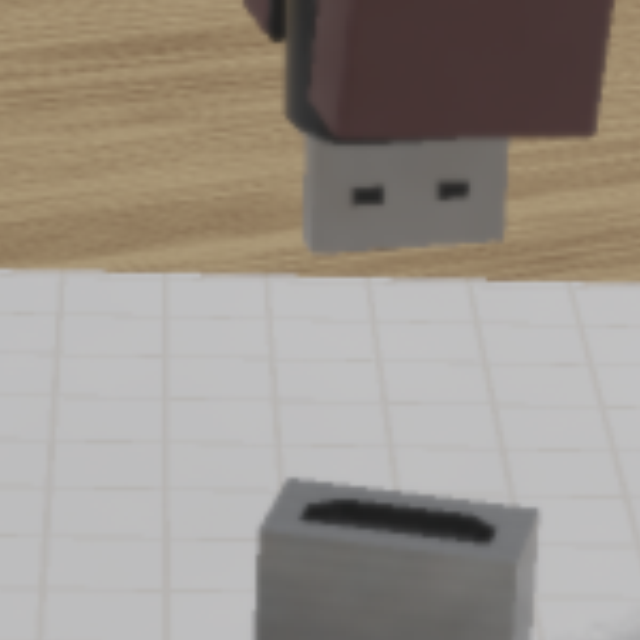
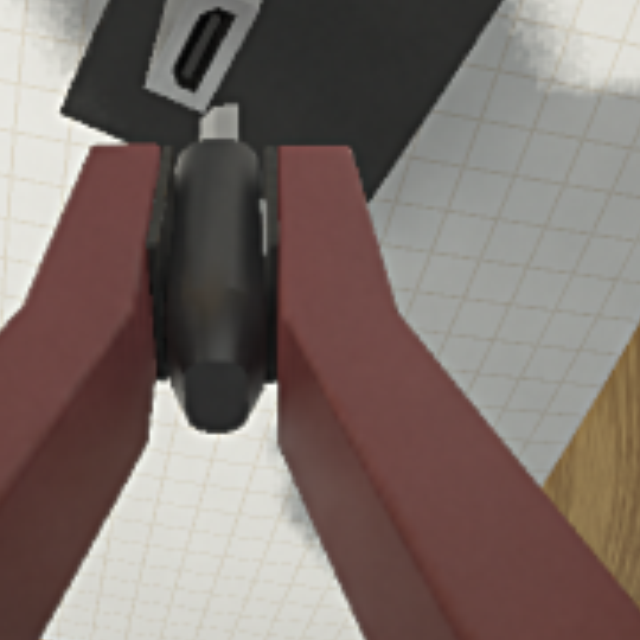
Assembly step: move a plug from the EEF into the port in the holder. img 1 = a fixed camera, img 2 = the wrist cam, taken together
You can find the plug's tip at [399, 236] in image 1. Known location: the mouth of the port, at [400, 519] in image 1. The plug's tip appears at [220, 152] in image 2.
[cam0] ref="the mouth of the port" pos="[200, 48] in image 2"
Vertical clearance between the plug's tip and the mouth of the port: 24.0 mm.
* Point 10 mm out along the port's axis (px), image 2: [195, 82]

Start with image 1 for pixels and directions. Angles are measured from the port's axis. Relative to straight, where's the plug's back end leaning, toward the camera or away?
It's leaning toward the camera.

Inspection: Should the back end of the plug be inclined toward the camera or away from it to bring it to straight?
The back end should be inclined 3° away from the camera.

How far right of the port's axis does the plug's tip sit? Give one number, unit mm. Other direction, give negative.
-1

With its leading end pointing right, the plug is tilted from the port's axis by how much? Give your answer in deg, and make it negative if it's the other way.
0
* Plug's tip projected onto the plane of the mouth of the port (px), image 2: [229, 63]
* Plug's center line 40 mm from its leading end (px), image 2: [216, 395]
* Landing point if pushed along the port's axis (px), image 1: [384, 545]

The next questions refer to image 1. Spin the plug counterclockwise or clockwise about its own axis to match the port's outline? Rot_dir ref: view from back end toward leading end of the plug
Clockwise
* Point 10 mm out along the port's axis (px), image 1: [406, 394]
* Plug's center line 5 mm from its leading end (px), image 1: [402, 171]

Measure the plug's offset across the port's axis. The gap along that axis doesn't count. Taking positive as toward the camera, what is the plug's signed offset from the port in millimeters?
+5 mm

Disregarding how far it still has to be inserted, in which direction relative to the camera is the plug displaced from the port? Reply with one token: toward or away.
toward

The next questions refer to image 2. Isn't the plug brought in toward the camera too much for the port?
No

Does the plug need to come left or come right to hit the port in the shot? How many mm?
Left, 4 mm

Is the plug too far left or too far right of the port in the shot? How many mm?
Right, 4 mm
